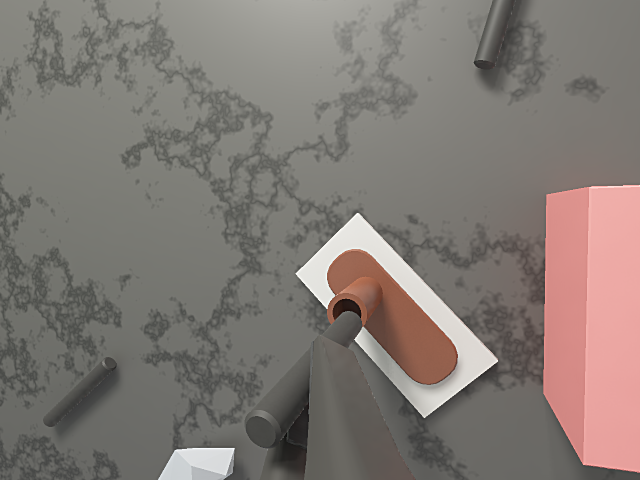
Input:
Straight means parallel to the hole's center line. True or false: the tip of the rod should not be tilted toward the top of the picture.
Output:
True
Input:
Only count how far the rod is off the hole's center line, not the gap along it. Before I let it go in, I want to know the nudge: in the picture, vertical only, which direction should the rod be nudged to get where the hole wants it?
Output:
Up
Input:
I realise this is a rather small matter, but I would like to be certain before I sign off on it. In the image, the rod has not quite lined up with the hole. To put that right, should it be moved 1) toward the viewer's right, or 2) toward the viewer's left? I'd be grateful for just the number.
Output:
2
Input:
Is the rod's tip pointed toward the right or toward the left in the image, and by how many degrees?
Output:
Toward the right, 5.0°
